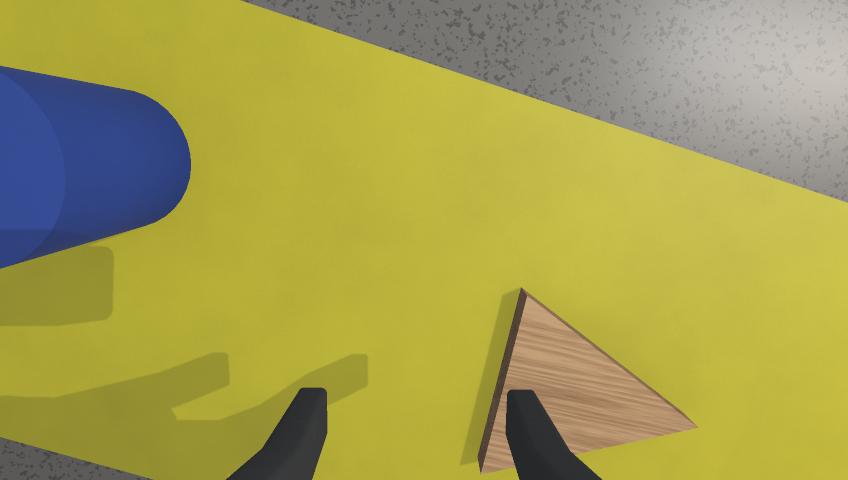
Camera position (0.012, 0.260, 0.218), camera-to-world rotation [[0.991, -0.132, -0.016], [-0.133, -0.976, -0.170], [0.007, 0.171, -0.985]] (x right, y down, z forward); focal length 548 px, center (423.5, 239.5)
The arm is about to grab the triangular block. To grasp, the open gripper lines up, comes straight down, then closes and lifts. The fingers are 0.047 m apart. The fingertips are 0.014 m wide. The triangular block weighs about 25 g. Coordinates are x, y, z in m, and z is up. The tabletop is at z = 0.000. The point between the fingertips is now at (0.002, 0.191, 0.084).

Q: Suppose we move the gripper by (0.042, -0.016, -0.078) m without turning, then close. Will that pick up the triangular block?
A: No.

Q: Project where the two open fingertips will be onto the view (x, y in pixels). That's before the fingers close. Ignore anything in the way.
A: (468, 343) and (584, 345)

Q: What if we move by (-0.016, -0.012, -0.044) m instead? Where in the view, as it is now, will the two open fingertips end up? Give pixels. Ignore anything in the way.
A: (307, 388) and (444, 389)

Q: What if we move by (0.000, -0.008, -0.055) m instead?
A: (355, 358) and (485, 360)

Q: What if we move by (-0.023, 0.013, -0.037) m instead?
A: (269, 328) and (414, 329)

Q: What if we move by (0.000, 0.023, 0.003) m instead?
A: (310, 333) and (498, 335)

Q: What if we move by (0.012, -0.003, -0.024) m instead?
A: (379, 378) and (532, 380)

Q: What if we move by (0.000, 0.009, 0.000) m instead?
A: (321, 381) and (502, 383)

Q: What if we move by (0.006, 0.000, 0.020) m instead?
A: (340, 452) and (548, 453)

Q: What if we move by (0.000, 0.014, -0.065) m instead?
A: (350, 293) and (475, 295)
